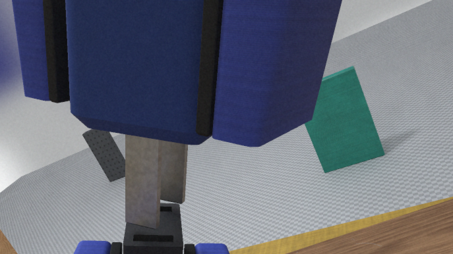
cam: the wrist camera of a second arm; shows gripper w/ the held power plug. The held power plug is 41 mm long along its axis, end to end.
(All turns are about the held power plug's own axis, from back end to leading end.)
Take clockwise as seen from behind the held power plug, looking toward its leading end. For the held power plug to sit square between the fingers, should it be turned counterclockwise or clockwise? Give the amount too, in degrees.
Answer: 12° clockwise
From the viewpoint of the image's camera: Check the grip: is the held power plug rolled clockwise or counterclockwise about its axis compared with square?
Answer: counterclockwise
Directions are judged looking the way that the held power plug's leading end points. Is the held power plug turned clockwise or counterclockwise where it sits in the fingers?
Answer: counterclockwise
